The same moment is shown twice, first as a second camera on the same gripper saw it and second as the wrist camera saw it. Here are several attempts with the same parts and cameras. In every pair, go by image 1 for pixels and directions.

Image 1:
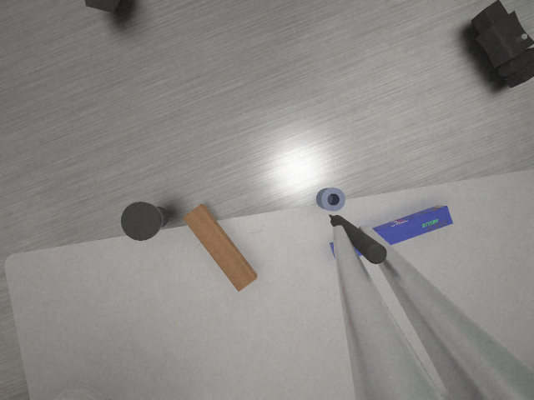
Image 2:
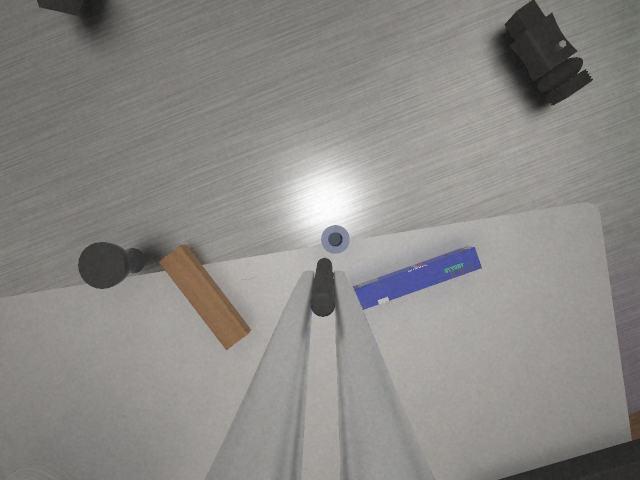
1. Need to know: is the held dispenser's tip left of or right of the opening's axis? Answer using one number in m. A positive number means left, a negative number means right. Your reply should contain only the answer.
0.0079

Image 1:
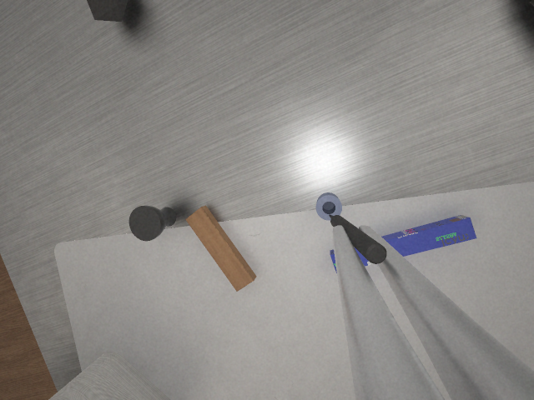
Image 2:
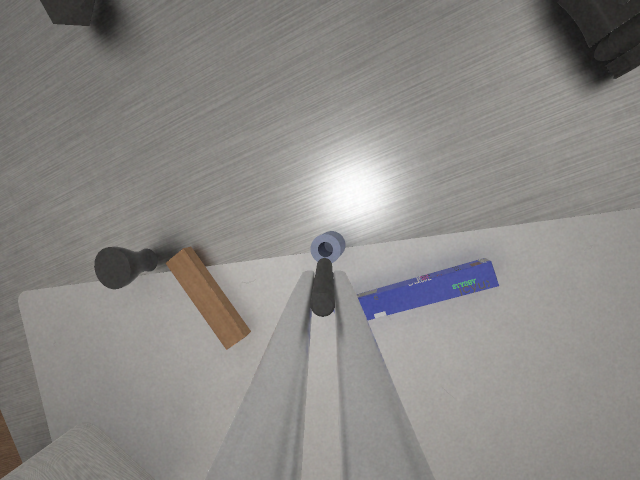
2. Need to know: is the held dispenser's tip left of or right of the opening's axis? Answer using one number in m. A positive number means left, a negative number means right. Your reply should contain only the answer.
-0.0005

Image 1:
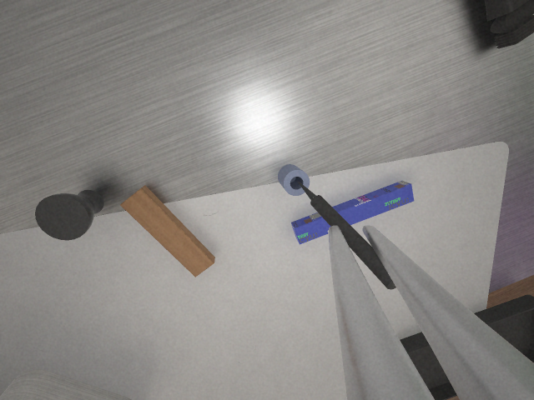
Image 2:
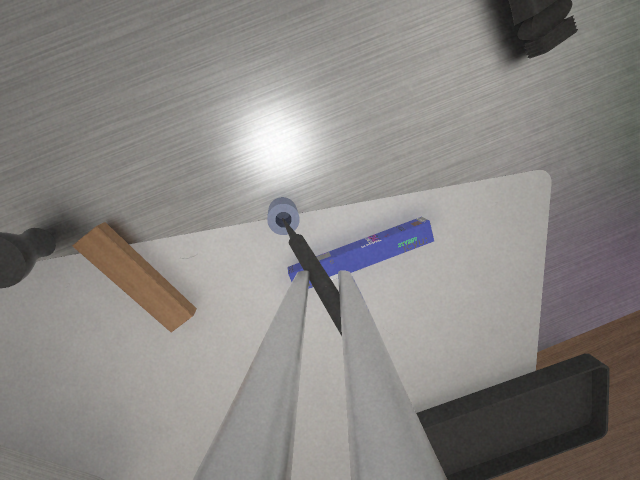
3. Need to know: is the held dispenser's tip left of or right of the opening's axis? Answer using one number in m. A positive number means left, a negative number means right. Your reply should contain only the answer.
0.0006
